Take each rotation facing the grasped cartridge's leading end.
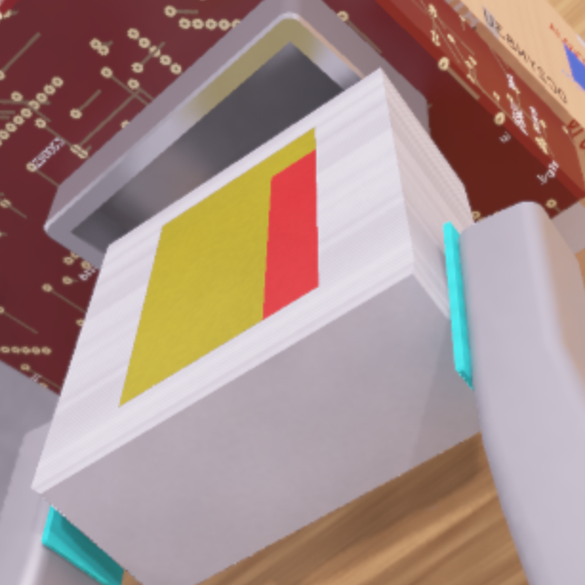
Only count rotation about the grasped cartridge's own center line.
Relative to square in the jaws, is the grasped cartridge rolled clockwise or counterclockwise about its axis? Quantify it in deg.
Clockwise, 2°
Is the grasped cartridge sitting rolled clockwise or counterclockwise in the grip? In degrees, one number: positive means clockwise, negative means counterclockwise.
+2
